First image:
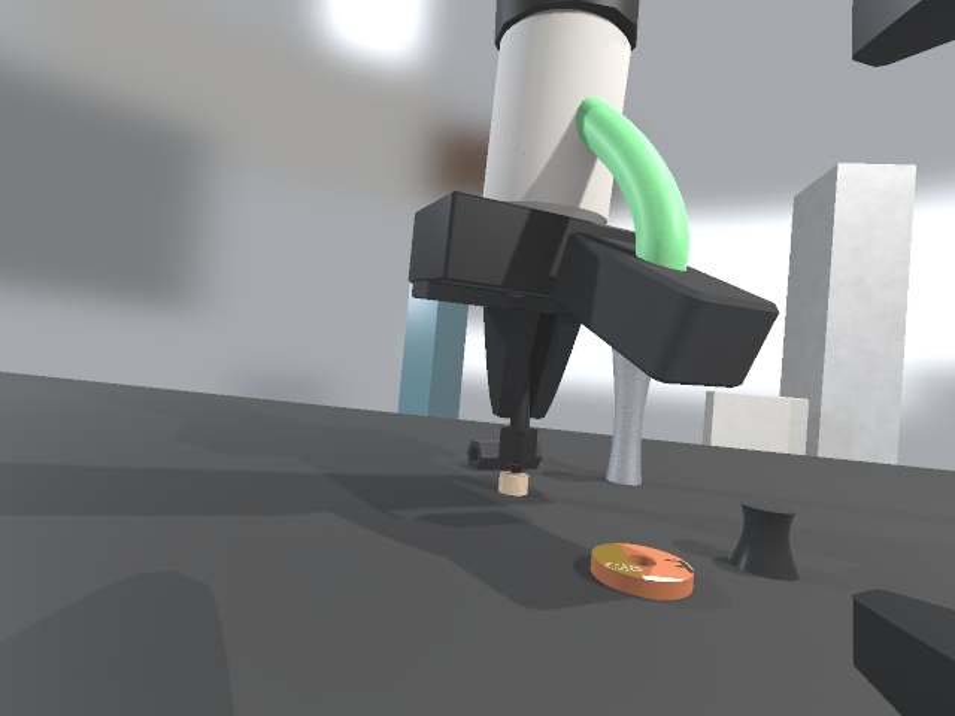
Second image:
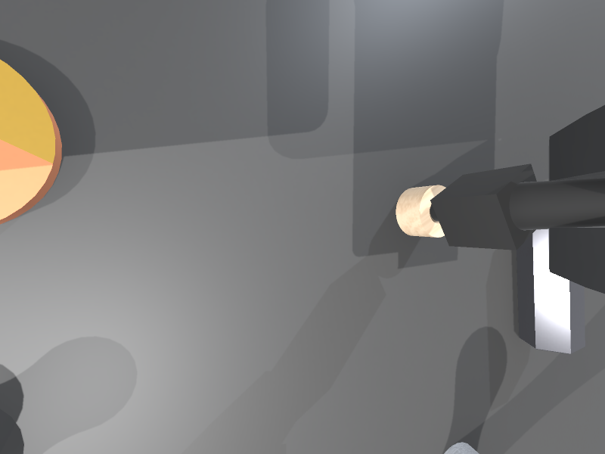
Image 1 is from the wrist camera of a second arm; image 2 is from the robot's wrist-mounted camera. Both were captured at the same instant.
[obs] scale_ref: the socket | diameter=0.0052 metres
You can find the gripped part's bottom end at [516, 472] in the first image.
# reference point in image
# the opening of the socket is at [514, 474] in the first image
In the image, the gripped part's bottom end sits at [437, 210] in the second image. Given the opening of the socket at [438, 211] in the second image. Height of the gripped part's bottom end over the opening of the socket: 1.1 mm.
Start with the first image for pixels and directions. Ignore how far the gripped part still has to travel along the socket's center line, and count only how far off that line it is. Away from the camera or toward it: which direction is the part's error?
Toward the camera.

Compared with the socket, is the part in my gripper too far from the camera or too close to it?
It's too close to the camera.

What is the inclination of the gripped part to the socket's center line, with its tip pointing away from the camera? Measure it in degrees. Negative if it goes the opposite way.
1

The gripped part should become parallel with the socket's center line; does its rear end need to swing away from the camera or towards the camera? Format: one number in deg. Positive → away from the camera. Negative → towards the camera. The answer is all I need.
1

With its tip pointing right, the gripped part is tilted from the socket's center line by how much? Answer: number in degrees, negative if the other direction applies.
1
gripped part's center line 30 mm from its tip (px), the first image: [521, 398]
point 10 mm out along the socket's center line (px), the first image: [516, 449]
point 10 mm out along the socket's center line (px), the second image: [480, 210]
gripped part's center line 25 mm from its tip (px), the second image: [573, 203]
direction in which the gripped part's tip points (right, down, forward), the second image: [-0.45, 0.00, 0.89]
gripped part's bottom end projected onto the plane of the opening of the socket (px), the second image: [433, 211]
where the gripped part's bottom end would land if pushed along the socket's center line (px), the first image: [516, 475]

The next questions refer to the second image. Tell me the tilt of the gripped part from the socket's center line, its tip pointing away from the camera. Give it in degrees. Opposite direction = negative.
0

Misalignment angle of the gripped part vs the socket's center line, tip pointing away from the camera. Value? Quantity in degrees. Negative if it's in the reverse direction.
0
